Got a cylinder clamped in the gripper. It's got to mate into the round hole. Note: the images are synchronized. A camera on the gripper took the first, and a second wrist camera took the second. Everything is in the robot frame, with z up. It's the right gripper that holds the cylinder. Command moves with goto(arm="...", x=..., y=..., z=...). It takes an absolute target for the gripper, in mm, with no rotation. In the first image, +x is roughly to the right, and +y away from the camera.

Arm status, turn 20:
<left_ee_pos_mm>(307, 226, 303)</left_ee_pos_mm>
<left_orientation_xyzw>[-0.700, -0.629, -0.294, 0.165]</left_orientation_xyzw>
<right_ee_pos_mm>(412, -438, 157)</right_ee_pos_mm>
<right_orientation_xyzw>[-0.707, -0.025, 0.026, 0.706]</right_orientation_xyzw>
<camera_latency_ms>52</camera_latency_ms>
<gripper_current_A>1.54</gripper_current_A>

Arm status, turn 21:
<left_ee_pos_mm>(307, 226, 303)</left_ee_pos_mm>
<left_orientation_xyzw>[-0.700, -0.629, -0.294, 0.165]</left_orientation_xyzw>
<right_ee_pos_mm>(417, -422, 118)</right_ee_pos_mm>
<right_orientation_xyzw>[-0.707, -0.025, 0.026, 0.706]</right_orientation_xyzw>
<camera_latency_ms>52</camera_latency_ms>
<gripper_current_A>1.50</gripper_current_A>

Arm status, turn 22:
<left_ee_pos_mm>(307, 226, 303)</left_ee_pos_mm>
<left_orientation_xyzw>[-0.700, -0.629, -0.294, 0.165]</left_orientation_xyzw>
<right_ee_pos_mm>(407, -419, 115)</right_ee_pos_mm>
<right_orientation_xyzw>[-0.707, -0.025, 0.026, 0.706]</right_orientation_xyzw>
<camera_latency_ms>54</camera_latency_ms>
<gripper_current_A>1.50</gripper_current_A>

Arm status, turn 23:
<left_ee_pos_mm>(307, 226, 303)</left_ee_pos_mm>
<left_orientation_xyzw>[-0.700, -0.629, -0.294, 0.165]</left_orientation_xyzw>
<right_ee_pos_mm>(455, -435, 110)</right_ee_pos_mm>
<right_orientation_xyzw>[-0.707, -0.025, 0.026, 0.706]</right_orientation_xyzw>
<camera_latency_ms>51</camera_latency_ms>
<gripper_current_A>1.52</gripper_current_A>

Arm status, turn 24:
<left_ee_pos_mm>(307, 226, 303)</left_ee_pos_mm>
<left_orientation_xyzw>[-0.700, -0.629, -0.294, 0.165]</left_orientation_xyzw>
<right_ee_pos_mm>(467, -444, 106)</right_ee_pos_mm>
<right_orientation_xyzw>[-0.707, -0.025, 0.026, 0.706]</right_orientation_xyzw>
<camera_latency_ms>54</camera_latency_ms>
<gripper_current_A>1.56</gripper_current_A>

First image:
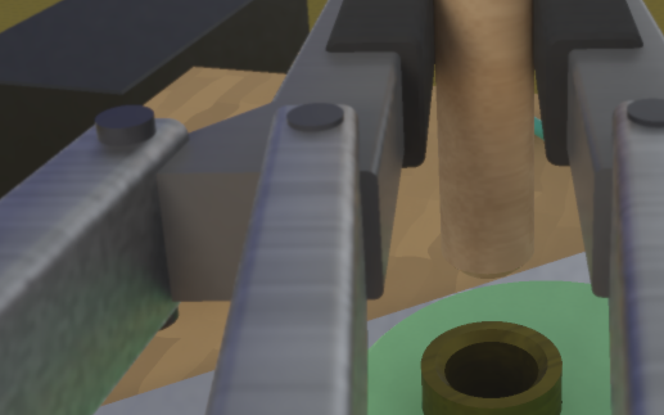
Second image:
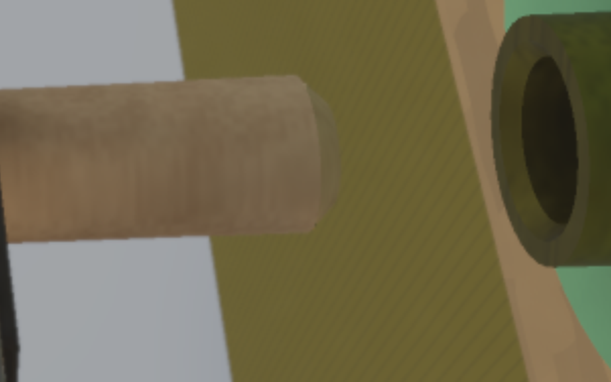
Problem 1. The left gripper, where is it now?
(307, 226, 303)

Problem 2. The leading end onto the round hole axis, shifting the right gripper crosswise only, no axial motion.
goto(arm="right", x=467, y=-444, z=106)

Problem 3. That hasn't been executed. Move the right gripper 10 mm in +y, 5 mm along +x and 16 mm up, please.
goto(arm="right", x=472, y=-434, z=122)

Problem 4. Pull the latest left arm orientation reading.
[-0.700, -0.629, -0.294, 0.165]
